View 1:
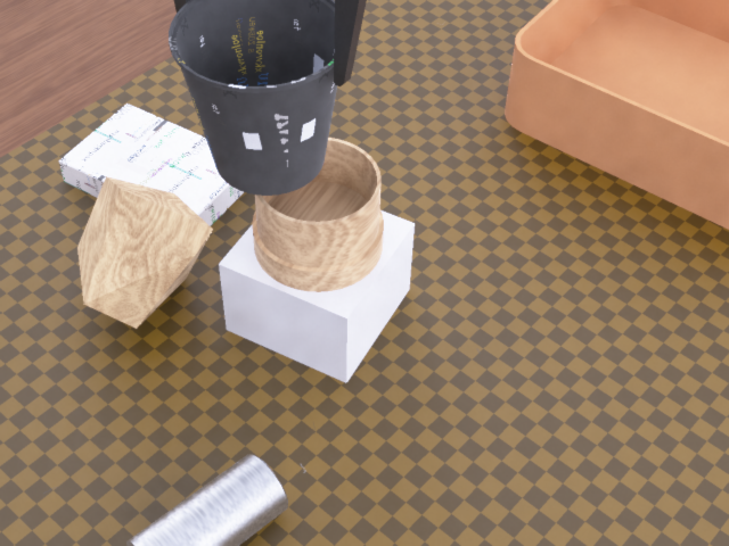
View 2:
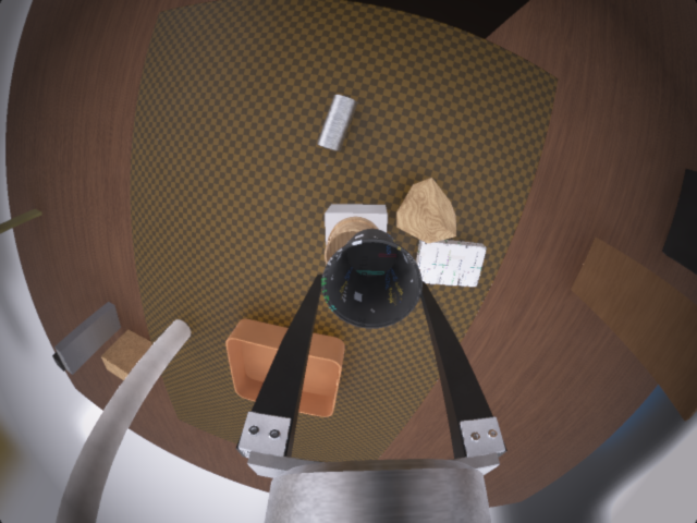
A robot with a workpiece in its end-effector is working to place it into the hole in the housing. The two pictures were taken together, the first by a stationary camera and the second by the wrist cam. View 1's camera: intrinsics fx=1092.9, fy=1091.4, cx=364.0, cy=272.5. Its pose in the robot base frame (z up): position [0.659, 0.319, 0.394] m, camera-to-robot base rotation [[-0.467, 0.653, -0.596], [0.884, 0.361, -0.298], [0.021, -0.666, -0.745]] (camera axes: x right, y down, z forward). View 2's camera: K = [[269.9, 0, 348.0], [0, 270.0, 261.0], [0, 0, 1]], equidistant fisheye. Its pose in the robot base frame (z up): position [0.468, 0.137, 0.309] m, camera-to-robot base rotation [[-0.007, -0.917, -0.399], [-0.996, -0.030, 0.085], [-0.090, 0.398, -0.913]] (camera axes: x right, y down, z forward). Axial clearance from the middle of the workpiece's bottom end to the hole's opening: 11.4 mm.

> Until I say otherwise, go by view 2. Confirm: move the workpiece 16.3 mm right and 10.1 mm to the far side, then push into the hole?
Not yet. That move goes the wrong way. Shift the workpiece 16.3 mm left and 10.1 mm to the far side. Then push it straight in.
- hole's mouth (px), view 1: [317, 179]
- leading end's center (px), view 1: [269, 156]
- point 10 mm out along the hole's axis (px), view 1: [317, 161]
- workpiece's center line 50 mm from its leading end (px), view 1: [261, 57]
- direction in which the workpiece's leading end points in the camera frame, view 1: [0.00, 0.66, 0.75]
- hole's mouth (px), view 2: [353, 257]
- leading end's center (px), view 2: [372, 253]
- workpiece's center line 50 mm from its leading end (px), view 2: [372, 279]
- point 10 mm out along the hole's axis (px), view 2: [352, 261]
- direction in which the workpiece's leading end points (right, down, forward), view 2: [0.08, -0.38, 0.92]
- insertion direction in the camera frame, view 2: [0.09, -0.40, 0.91]
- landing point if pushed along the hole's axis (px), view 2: [372, 248]
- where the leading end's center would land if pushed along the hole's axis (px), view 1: [271, 177]
